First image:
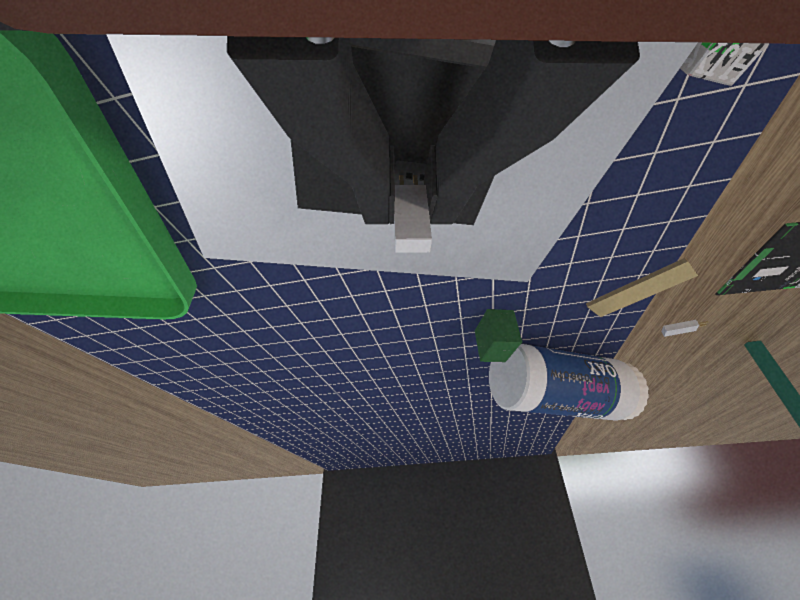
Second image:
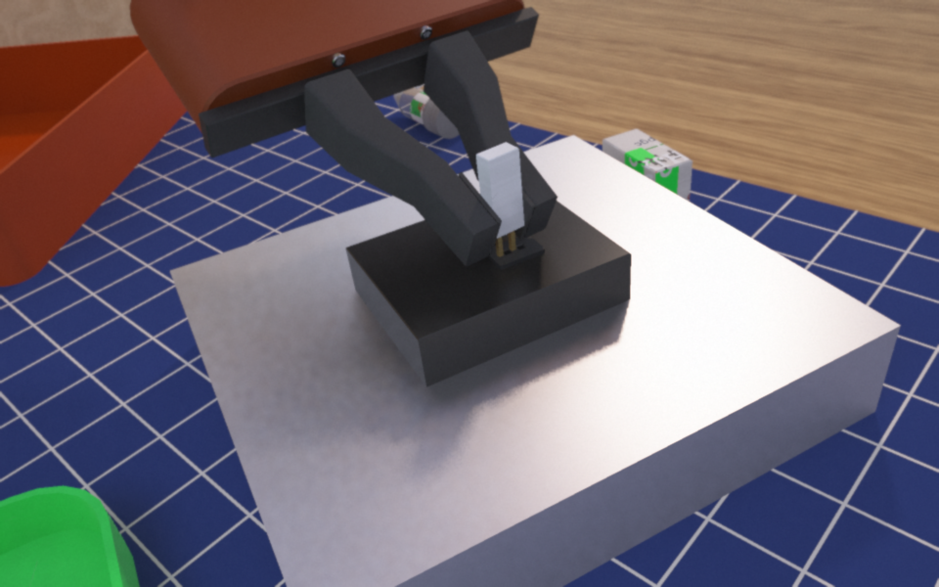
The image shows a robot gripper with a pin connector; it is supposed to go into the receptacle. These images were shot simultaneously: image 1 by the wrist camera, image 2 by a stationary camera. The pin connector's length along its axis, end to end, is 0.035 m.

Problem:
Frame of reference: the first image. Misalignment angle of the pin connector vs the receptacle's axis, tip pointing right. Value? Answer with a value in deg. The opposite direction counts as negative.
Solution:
0
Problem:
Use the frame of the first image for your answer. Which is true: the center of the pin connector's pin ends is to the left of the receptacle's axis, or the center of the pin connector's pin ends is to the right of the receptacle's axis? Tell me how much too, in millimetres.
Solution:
2.9 mm left
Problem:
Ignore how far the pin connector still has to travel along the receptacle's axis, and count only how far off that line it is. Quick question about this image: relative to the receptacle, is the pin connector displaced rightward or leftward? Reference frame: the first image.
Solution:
It's displaced leftward.
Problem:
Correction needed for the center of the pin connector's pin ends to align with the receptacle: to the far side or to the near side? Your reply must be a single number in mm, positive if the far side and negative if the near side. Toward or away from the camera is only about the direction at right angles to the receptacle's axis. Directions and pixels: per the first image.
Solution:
+0.5
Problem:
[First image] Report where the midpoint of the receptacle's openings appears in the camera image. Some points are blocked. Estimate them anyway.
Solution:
(416, 176)
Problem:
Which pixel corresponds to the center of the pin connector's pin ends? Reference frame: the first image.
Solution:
(408, 176)
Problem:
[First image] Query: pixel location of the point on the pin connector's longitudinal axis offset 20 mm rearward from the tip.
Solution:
(410, 213)
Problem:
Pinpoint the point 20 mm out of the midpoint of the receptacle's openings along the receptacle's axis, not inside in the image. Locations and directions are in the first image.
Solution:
(419, 213)
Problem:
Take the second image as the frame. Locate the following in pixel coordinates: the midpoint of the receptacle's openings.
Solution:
(514, 249)
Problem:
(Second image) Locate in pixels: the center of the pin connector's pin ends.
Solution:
(506, 252)
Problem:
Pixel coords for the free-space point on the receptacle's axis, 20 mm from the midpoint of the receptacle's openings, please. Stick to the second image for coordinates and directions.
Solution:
(509, 194)
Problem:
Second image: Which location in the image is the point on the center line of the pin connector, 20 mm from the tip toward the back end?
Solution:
(501, 197)
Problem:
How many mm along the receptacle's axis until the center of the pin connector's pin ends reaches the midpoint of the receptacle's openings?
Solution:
0.2 mm
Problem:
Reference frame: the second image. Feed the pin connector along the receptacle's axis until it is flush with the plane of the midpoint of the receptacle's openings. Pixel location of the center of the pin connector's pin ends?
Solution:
(506, 252)
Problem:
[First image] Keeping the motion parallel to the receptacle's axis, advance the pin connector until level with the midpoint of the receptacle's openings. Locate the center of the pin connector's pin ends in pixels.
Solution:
(408, 176)
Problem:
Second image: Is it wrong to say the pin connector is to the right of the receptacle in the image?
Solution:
Yes
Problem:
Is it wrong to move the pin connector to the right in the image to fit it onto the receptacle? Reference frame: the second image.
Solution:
No
